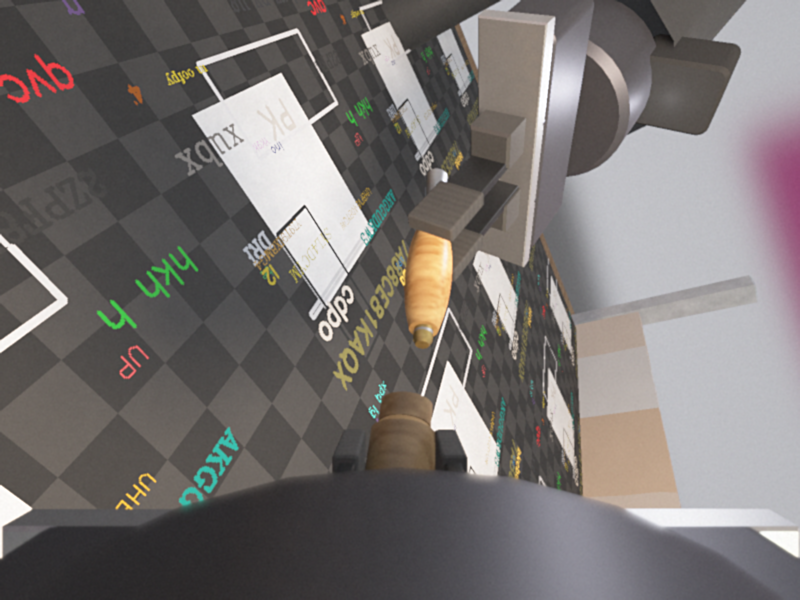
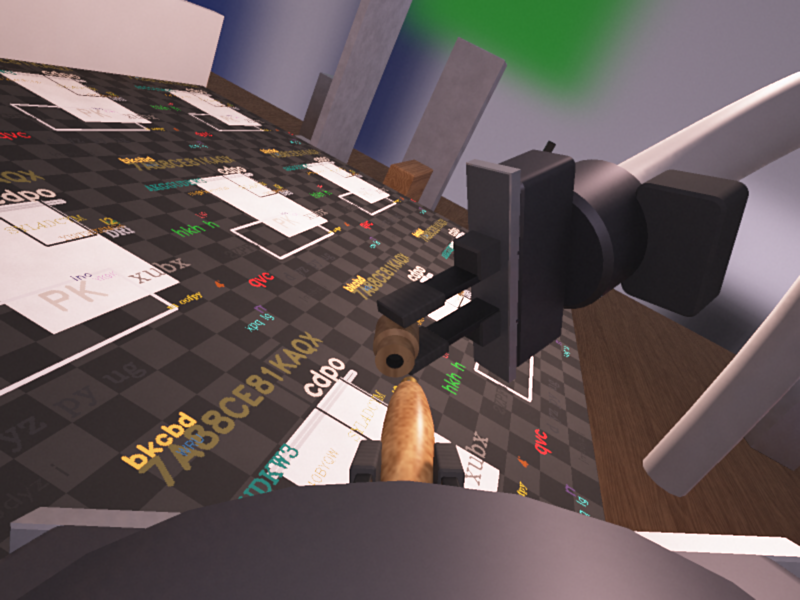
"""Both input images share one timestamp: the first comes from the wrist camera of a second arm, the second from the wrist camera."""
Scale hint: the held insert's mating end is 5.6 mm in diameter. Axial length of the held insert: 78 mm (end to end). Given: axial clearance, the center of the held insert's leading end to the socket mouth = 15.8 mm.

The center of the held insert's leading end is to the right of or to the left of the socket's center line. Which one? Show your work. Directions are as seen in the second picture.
Tip at [409, 381], socket at [394, 361]
Gap along the axis ≈ 15.8 mm
Pushed straight in, it lands at [410, 353]
Its miss has a component of 14.9 px to the right
Scale that way ≈ 2.84 px/mm
Offset = 14.9 / 2.84 = 5.2 mm
=> Right
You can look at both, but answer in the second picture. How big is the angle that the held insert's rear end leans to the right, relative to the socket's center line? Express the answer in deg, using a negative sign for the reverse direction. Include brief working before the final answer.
Tip at [409, 381]
30 mm back along its center line: [407, 450]
If it were straight, that would be at [407, 450]
The difference has a component of 0.3 px to the right
At about 3.78 px/mm, that's 0.3 / 3.78 = 0.1 mm
Its rear end leans asin(0.1 / 30) = 0° that way
=> 0
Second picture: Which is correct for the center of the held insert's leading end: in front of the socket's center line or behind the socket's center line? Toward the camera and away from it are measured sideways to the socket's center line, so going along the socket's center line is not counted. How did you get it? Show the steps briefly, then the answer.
The second picture: tip at [409, 381], socket at [394, 361]
The first picture: tip at [422, 344], socket at [406, 404]
Let g be the gap along the axis, d the offset away from the second picture's camera, and s the offset to the right in the second picture
s ≈ 5.2 mm
In the second picture it looks 5.9 mm out along the axis: 0.57 g + 0.82 d - 0.02 s = 5.9
In the first picture it looks 16.8 mm out along the axis: 0.89 g - 0.09 d + 0.45 s = 16.8
Solving: g = 15.9 mm, d = -3.7 mm
=> In front
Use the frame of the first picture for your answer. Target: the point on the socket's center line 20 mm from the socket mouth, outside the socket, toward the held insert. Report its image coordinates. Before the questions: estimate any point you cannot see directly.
[413, 343]
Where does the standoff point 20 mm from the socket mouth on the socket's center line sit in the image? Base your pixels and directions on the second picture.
[391, 397]
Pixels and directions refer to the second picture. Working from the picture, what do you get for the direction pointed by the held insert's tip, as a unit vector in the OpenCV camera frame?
[0.03, -0.46, 0.89]
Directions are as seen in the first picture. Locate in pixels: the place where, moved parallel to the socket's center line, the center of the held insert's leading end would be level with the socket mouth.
[417, 395]
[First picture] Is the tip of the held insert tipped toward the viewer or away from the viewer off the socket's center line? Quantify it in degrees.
0°
